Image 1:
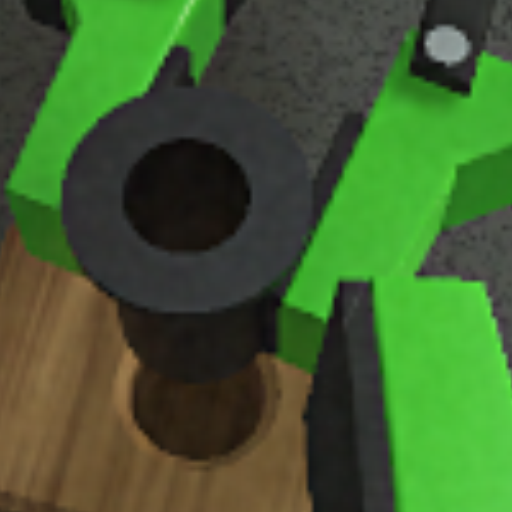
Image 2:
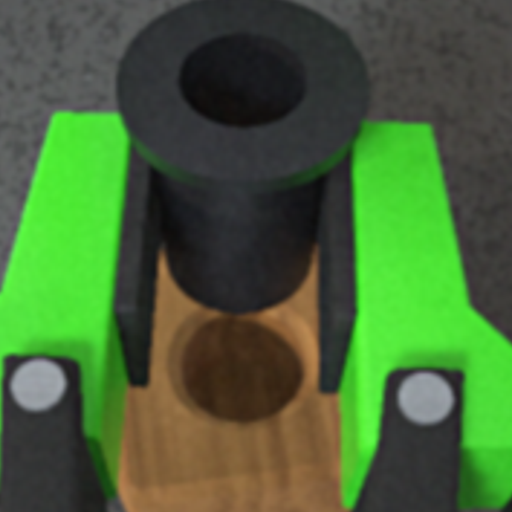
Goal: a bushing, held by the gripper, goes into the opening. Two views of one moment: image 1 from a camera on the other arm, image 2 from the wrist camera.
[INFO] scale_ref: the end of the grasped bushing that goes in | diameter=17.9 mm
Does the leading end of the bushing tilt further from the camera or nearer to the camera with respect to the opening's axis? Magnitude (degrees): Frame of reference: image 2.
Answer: 0°
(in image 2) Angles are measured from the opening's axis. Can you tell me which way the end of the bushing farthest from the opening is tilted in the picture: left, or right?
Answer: Right
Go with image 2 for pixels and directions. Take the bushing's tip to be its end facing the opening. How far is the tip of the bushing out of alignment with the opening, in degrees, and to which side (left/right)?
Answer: 2 degrees, left
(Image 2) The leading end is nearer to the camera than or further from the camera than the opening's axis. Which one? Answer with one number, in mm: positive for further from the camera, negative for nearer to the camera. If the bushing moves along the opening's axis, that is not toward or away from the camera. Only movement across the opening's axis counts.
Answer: 0
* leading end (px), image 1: (196, 309)
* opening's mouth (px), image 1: (197, 390)
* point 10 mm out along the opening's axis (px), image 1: (197, 366)
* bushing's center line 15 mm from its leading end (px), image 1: (192, 256)
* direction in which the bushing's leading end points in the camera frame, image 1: [0.13, 0.27, 0.96]
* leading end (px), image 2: (239, 249)
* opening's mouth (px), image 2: (242, 359)
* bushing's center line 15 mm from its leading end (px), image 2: (240, 172)
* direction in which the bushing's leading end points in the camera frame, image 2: [-0.01, 0.54, 0.84]
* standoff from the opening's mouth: 30 mm
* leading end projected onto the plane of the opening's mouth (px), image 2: (244, 360)
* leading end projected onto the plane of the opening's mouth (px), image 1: (196, 388)
